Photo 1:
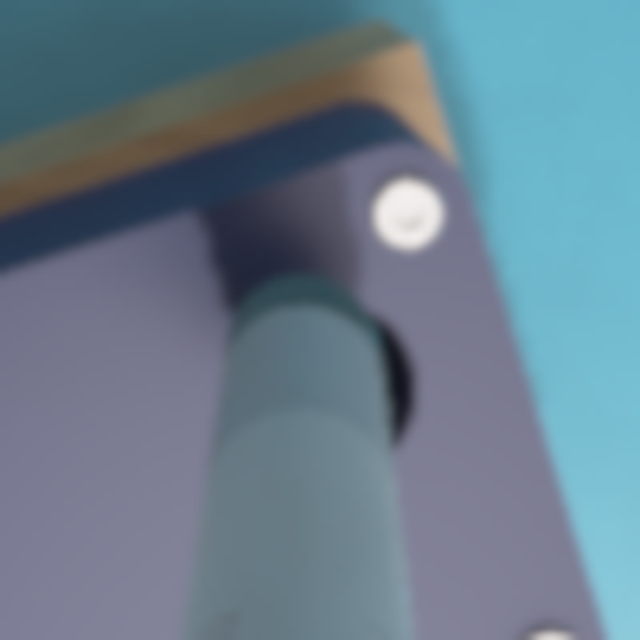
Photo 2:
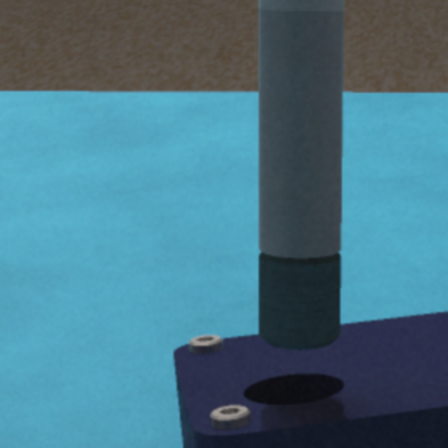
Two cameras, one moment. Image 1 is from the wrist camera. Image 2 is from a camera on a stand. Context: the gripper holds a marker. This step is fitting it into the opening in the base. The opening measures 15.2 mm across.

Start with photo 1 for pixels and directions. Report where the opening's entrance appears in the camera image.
(324, 391)

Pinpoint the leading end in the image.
(302, 347)

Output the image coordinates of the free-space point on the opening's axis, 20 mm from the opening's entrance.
(349, 447)

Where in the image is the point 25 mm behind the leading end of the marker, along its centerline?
(301, 419)

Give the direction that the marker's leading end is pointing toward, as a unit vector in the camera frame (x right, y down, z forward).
[0.01, -0.24, 0.97]

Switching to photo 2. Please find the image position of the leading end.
(299, 340)

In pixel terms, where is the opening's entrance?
(293, 388)

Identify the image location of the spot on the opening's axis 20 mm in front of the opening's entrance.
(282, 260)

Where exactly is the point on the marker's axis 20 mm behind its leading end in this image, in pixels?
(300, 206)

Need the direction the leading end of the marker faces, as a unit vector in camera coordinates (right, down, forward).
[-0.03, 0.97, 0.23]

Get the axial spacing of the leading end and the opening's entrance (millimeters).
9.1

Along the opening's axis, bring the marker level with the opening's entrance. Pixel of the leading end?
(304, 399)

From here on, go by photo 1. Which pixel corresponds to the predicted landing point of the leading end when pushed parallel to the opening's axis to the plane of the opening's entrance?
(293, 326)

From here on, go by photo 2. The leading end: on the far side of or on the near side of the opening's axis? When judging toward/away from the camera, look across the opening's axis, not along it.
Near side

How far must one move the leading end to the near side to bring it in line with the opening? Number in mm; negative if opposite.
-5.9

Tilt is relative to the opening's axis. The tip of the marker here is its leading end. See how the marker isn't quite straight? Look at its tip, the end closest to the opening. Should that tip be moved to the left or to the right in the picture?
Right

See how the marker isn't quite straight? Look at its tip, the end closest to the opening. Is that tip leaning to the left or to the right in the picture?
Left

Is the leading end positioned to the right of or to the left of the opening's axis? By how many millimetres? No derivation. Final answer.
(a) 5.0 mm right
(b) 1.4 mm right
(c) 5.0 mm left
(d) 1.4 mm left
b
